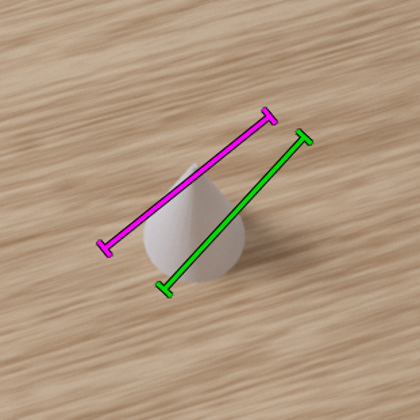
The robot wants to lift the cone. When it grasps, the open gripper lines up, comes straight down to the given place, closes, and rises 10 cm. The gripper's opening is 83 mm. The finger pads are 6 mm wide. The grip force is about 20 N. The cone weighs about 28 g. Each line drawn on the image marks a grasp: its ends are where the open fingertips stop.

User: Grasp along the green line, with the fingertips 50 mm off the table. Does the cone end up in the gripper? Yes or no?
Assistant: No
